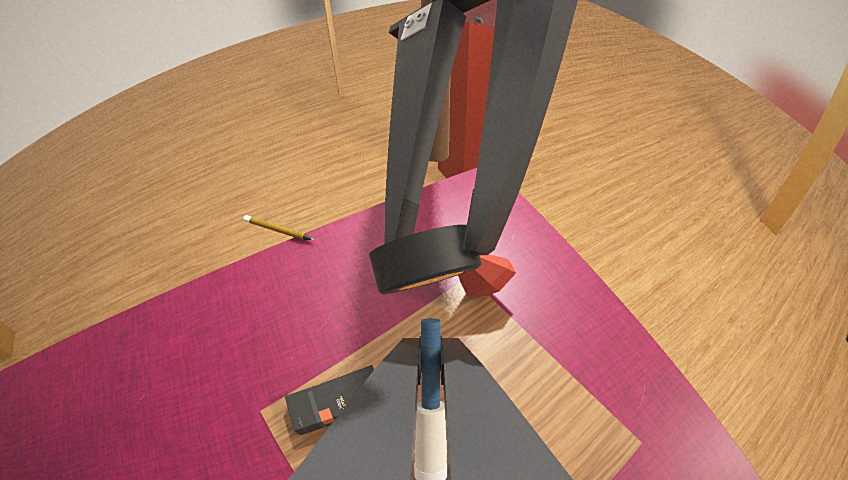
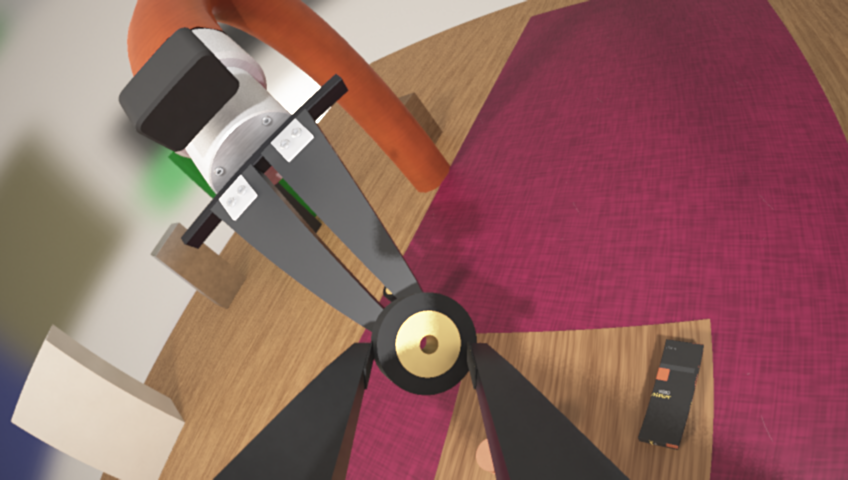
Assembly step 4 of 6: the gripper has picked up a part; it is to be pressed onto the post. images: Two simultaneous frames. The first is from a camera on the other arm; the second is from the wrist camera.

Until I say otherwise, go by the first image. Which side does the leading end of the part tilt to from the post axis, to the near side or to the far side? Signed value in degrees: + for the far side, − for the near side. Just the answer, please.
-12

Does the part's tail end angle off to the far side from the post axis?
Yes

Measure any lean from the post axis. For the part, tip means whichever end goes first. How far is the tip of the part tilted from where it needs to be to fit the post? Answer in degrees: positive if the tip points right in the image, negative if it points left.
+16°

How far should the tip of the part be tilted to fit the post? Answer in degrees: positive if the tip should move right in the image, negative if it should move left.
-16°

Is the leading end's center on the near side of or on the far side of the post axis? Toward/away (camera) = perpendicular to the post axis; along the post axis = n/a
Far side

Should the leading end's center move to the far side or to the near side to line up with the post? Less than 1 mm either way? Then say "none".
Near side
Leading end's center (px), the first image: (431, 281)
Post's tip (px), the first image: (430, 320)
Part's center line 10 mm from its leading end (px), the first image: (422, 250)
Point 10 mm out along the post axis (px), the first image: (430, 288)
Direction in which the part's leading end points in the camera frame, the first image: [0.27, 0.95, -0.16]
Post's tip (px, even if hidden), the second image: (408, 326)
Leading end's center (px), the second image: (417, 341)
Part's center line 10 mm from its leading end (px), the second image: (426, 343)
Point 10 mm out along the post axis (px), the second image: (406, 329)
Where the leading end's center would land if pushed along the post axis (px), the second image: (419, 337)
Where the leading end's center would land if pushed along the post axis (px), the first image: (431, 316)
